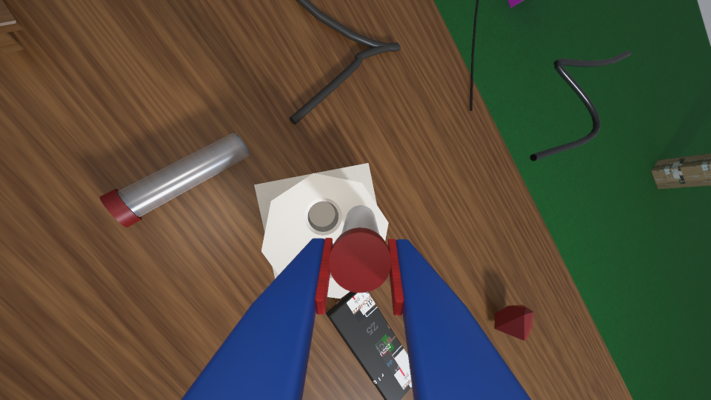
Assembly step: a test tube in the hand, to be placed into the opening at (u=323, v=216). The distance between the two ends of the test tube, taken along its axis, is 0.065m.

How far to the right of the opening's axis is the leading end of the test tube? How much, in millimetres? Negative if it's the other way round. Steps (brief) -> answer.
Tip at (360, 219), opening at (323, 216)
Gap along the axis ≈ 1.4 mm
Pushed straight in, it lands at (360, 219)
Its miss has a component of 36.9 px to the right
Scale that way ≈ 2.04 px/mm
Offset = 36.9 / 2.04 = 18.1 mm
Final answer: +18.1
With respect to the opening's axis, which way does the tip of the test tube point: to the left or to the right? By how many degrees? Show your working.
Tip at (360, 219)
50 mm back along its center line: (360, 247)
If it were straight, that would be at (383, 229)
The difference has a component of 23.0 px to the left
At about 3.04 px/mm, that's 23.0 / 3.04 = 7.6 mm
Its back end leans asin(7.6 / 50) = 9° that way, so its tip points to the right
Final answer: 9 degrees right
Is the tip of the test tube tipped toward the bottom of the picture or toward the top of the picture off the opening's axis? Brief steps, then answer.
Tip at (360, 219)
50 mm back along its center line: (360, 247)
If it were straight, that would be at (383, 229)
The difference has a component of 18.5 px toward the bottom of the picture
At about 3.09 px/mm, that's 18.5 / 3.09 = 6.0 mm
Its back end leans asin(6.0 / 50) = 7° that way, so its tip points toward the top of the picture
Final answer: Up
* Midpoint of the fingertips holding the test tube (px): (360, 244)
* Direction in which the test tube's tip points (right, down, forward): [-0.01, -0.13, 0.99]
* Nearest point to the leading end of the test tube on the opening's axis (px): (323, 216)
